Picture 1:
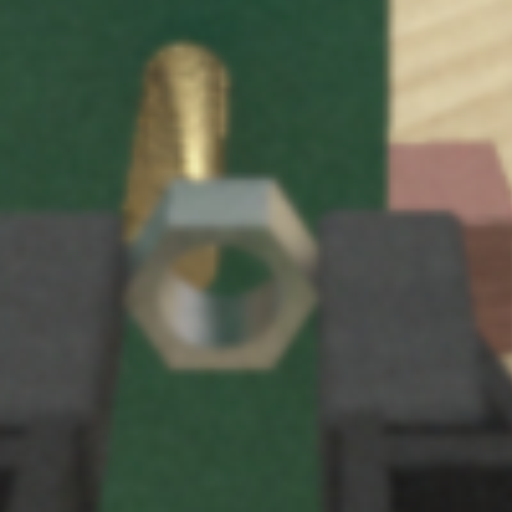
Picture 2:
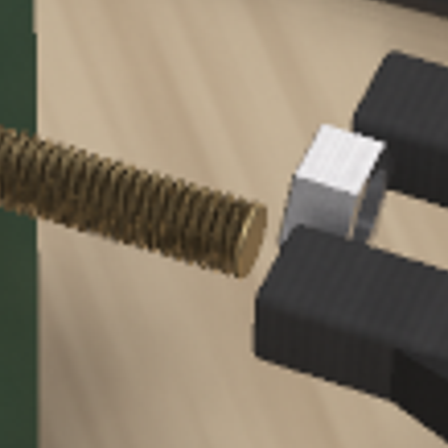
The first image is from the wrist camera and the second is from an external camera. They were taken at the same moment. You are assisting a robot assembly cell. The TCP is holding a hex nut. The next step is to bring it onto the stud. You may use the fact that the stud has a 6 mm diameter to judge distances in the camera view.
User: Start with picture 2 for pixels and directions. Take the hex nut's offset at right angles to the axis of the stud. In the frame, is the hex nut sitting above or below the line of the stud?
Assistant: Above
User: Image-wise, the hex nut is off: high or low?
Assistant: High
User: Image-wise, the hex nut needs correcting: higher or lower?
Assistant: Lower
